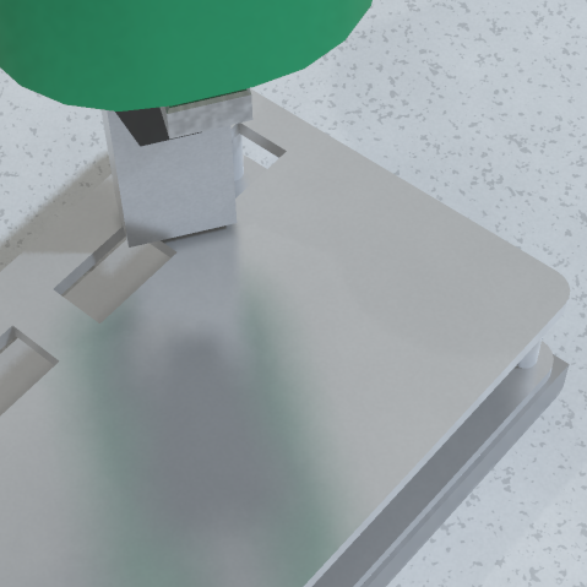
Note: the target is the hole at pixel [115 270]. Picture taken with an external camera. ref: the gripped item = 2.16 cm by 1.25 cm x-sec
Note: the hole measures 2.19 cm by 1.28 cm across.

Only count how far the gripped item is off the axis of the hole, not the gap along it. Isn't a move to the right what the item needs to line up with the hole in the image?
No
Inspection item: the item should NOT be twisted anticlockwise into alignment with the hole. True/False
False
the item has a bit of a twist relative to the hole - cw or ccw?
cw
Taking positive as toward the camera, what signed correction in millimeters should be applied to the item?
+10.9 mm
